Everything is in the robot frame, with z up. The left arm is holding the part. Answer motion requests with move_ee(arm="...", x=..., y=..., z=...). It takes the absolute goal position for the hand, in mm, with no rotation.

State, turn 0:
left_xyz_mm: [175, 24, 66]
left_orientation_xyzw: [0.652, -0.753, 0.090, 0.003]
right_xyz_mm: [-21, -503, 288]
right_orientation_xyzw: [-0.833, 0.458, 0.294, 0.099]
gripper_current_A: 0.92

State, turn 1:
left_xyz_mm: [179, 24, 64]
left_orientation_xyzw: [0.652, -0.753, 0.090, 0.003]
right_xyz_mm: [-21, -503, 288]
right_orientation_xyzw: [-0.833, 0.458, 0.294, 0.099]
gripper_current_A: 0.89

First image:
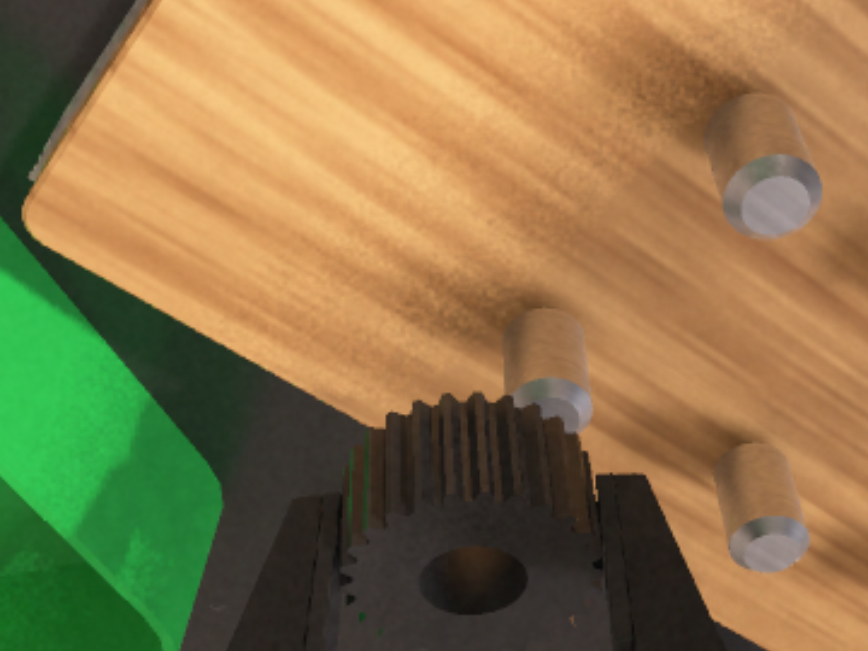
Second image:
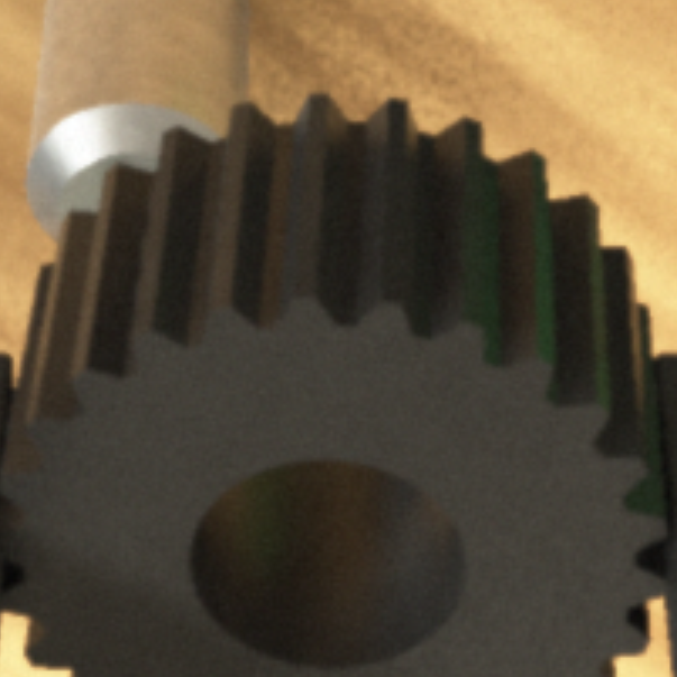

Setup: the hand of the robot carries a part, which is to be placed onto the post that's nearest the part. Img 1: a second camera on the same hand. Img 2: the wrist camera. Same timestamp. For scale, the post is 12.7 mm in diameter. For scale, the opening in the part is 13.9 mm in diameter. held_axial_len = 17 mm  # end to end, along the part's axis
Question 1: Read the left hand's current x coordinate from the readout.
179 mm
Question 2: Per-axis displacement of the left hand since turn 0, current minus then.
[4, 0, -2]
